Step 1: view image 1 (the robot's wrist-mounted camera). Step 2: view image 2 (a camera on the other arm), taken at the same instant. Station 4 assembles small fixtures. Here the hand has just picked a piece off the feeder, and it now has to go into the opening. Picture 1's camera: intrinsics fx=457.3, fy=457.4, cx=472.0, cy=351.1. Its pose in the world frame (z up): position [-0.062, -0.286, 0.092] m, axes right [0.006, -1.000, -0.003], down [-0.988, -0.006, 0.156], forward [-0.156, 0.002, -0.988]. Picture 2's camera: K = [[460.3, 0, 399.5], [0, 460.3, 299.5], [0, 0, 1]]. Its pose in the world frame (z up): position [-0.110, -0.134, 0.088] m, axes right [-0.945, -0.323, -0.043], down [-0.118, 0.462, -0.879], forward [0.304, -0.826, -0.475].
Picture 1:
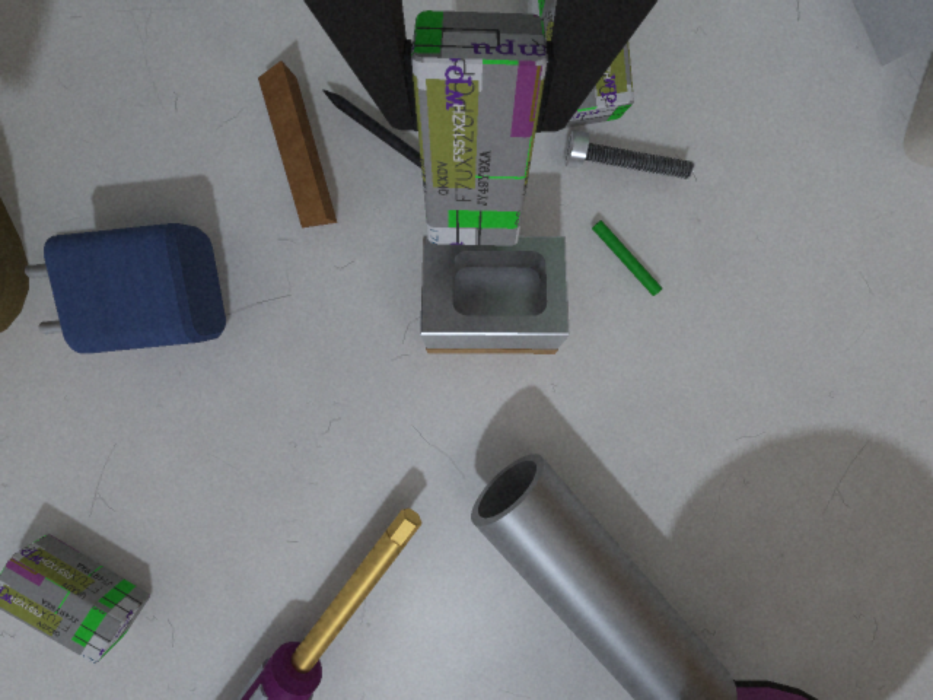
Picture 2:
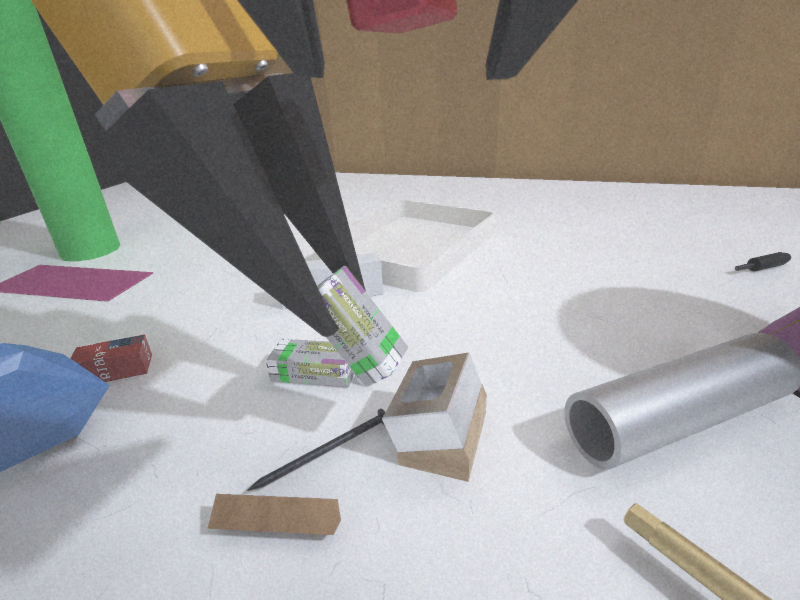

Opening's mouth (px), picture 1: (499,282)
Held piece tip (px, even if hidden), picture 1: (473,222)
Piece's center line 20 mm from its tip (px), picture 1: (475,159)
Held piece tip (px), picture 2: (388,366)
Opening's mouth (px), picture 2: (427,381)
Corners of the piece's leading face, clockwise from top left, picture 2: (385,358), (408,346), (391,375), (366,387)
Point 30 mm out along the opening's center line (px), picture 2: (403,325)
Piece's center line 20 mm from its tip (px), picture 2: (360,331)
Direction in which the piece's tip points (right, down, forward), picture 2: [0.60, 0.78, 0.18]
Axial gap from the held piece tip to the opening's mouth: 15.6 mm
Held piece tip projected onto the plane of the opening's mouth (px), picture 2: (401,394)
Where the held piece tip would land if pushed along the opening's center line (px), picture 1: (473,247)
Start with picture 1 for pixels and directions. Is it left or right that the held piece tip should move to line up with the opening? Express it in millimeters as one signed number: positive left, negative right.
-8.6
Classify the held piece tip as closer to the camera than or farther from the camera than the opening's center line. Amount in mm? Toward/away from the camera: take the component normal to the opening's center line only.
10.3 mm farther
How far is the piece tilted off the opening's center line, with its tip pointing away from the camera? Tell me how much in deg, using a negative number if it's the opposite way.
-16
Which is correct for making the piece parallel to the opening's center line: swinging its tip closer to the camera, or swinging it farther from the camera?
Farther
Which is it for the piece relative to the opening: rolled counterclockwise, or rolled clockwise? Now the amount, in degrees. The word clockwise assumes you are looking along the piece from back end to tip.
0°
